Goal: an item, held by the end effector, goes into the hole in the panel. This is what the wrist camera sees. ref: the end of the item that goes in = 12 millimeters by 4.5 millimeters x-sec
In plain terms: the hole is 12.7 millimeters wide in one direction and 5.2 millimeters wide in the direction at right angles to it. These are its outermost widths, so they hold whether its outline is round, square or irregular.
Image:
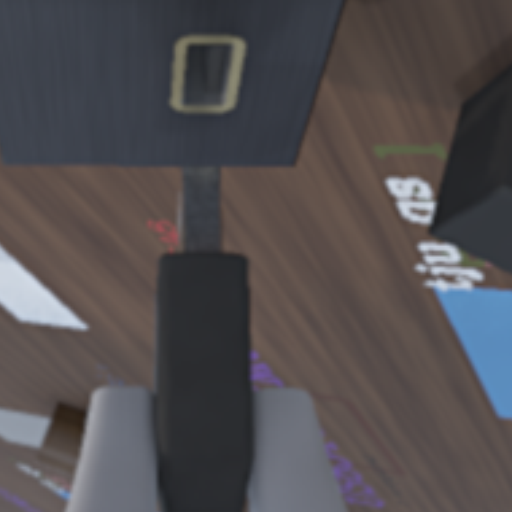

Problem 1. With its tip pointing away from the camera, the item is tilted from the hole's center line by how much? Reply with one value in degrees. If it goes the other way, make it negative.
-1

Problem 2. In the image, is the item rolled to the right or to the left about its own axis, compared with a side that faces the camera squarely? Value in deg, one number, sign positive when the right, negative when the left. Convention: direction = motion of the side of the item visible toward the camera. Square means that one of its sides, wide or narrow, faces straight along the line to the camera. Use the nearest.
+4

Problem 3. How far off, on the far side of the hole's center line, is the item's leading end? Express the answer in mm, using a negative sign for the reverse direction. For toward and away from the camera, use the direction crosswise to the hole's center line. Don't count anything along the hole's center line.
+13.4

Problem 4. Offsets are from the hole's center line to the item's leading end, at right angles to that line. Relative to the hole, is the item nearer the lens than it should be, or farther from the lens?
Farther

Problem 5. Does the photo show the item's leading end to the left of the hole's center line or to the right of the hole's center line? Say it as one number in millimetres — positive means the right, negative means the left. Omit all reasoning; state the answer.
-1.3

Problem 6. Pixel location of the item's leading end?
(198, 188)

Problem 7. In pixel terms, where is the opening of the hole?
(206, 75)

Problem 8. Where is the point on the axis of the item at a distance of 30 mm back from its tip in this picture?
(200, 430)

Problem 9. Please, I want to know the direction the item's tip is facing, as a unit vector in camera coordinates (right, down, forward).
[0.01, -0.93, 0.38]

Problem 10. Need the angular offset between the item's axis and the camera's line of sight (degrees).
63°

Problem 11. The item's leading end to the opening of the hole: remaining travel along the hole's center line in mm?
7.2 mm

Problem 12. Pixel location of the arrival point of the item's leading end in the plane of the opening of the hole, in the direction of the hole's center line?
(197, 136)

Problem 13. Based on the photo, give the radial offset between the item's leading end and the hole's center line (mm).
13.5 mm
